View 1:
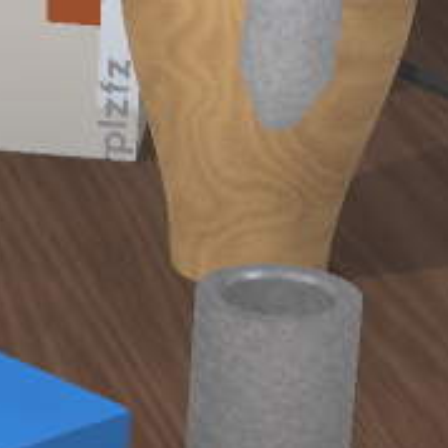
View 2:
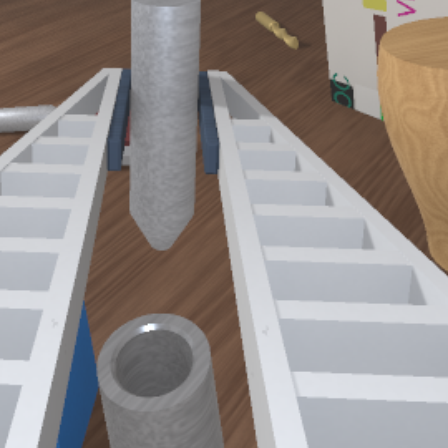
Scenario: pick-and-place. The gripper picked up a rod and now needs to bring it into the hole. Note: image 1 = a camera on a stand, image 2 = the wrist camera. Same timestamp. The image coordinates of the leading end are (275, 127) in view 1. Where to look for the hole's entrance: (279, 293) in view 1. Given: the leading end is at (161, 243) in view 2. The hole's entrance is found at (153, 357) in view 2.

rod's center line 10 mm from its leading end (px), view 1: (286, 59)
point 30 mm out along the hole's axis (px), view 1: (294, 95)
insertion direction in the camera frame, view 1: [-0.07, 0.89, 0.45]
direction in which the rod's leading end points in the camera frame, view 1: [-0.16, 0.93, 0.32]
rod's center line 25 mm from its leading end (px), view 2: (163, 136)
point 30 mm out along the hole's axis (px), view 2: (132, 233)
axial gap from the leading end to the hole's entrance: 22.8 mm
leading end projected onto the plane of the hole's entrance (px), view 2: (175, 333)
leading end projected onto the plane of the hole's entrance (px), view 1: (264, 274)
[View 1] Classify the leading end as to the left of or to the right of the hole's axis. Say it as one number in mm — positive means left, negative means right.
2.4
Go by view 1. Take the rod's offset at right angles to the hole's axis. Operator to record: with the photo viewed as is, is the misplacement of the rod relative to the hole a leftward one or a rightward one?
Leftward
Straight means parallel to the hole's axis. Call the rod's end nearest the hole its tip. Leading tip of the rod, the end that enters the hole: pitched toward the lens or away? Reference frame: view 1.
Toward the lens
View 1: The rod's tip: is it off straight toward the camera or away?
Toward, by 7°.
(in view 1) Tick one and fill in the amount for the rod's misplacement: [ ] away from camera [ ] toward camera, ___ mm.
Away from camera, 7.2 mm
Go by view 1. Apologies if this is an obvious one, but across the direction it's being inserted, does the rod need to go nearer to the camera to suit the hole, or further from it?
nearer
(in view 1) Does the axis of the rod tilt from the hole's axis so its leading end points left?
yes
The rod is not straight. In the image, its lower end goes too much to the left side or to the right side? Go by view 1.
left
